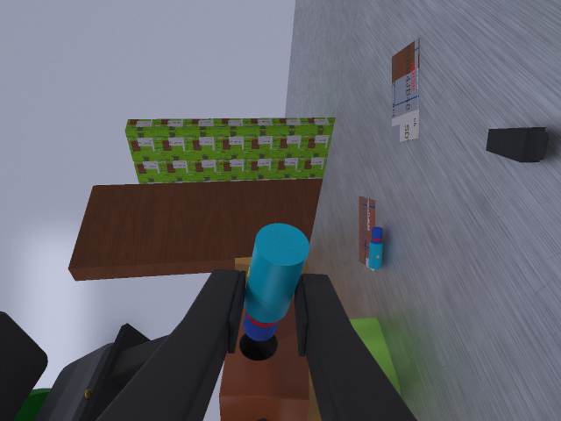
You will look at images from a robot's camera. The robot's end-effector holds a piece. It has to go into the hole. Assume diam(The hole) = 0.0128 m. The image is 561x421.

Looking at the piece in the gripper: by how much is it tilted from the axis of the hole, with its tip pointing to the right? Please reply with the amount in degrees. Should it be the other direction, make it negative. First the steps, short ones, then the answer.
Tip at (259, 326)
30 mm back along its center line: (273, 277)
If it were straight, that would be at (261, 260)
The difference has a component of 12.1 px to the right
At about 3.34 px/mm, that's 12.1 / 3.34 = 3.6 mm
Its back end leans asin(3.6 / 30) = 7° that way, so its tip points to the left
So: -7

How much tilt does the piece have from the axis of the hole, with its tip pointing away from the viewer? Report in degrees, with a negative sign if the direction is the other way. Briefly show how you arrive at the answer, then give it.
If it were straight, the piece would be seen about 40° from end-on
It's seen about 28° from end-on
Its back end leans 40 - 28 = 12° toward the viewer, so its tip points away from the viewer
So: 12

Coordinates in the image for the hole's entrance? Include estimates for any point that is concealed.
(258, 343)

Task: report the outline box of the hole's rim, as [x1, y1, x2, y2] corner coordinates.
[240, 329, 276, 359]

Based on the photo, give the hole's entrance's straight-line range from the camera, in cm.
14.4 cm

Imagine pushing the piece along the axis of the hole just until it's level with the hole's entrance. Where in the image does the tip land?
(259, 339)
